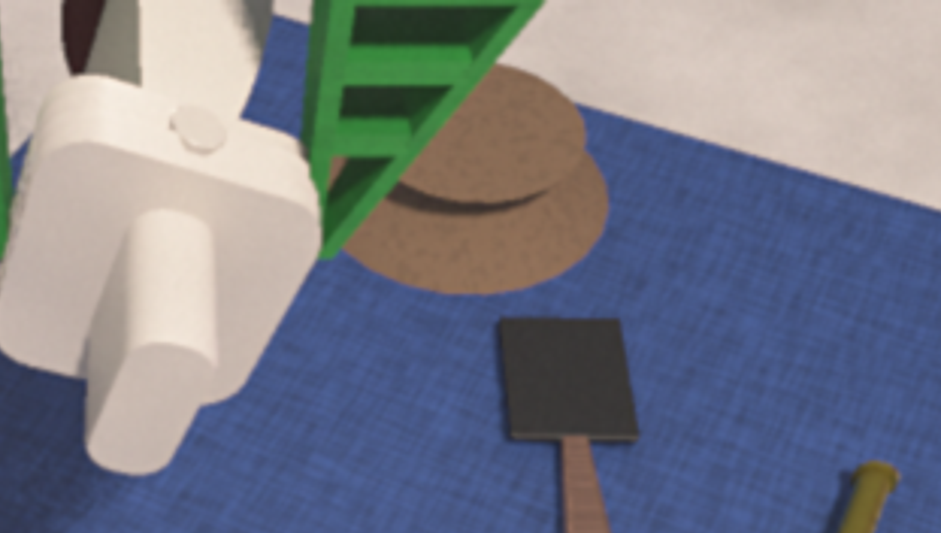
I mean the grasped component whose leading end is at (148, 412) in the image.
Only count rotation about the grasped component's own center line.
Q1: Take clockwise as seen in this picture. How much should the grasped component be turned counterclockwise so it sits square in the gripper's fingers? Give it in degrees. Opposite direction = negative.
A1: 19

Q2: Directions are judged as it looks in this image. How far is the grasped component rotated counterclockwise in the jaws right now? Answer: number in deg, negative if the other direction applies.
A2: -19

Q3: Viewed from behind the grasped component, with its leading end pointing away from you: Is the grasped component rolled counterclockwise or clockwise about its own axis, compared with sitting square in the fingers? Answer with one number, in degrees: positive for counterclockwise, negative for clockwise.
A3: 19

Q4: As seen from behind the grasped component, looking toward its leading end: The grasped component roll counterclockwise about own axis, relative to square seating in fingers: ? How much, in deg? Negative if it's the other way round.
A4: 19

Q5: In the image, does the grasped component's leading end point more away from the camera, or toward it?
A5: Toward
